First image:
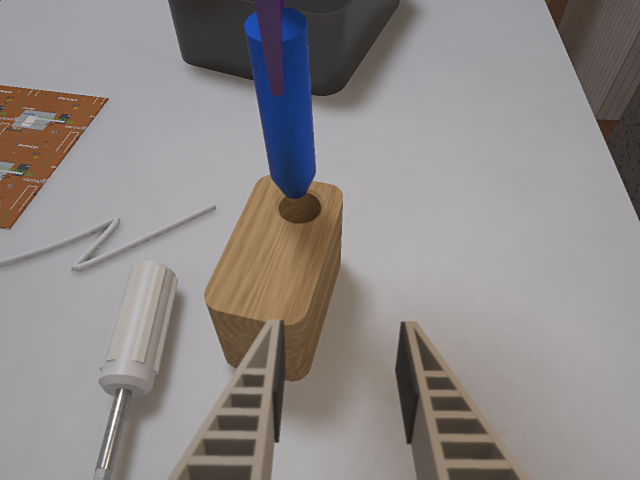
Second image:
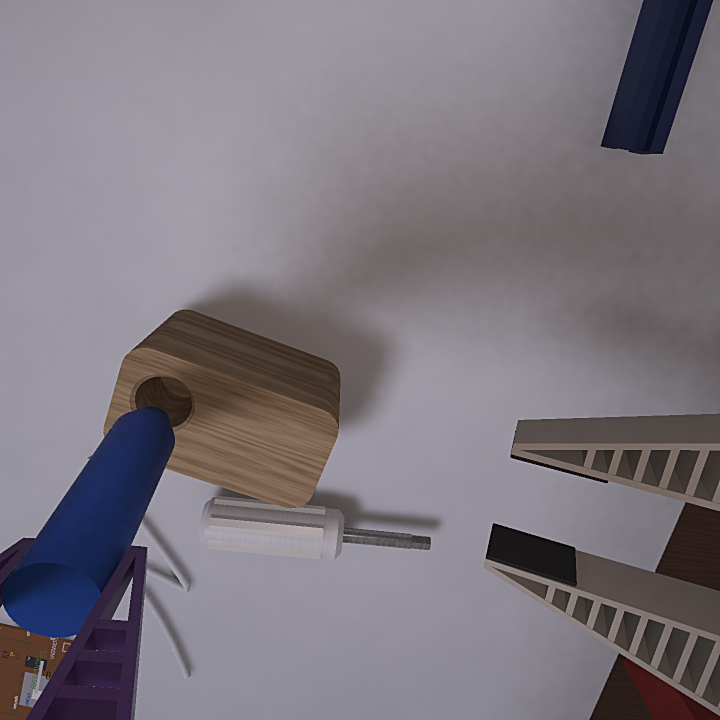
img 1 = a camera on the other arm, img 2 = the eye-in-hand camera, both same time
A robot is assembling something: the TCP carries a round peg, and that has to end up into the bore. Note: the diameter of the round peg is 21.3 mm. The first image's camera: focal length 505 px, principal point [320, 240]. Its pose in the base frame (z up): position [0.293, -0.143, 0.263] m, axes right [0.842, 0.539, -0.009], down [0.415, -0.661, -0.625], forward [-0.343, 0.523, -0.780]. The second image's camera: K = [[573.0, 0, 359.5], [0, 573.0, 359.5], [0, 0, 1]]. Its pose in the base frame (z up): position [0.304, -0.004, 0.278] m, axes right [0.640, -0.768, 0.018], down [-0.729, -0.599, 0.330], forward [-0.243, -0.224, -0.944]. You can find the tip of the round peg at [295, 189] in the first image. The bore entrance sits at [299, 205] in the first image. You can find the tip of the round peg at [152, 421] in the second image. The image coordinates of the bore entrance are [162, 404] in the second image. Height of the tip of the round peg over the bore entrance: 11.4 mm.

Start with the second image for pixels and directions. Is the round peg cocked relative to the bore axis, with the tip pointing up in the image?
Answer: yes

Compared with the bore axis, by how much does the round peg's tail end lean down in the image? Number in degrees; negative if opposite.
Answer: 2

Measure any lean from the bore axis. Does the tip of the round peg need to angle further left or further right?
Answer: Further right

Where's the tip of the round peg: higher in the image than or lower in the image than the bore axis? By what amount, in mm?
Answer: 2 mm lower
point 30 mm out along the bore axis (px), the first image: [297, 160]
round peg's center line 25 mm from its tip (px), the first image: [290, 152]
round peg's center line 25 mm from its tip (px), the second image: [132, 457]
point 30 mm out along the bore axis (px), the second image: [134, 440]
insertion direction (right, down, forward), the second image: [-0.02, -0.33, 0.94]
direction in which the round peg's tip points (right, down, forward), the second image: [-0.08, -0.36, 0.93]
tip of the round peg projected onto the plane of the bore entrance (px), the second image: [162, 408]
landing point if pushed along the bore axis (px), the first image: [296, 205]
